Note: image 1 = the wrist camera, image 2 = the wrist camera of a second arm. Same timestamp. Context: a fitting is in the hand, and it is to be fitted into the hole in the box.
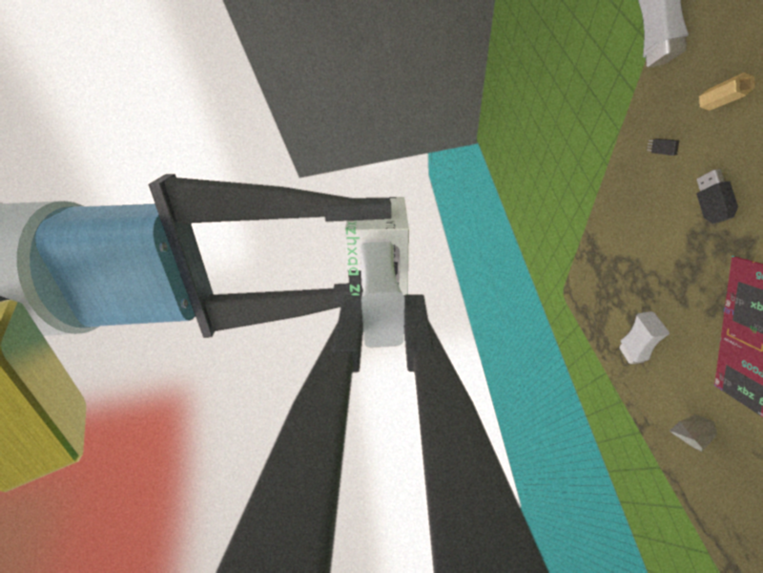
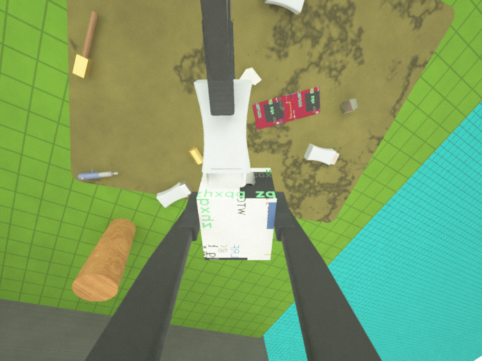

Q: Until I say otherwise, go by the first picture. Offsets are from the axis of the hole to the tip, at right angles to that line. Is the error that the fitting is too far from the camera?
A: No

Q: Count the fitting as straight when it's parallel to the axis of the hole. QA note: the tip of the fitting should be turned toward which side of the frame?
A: Right

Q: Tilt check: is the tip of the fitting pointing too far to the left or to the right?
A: left

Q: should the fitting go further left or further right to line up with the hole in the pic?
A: further right
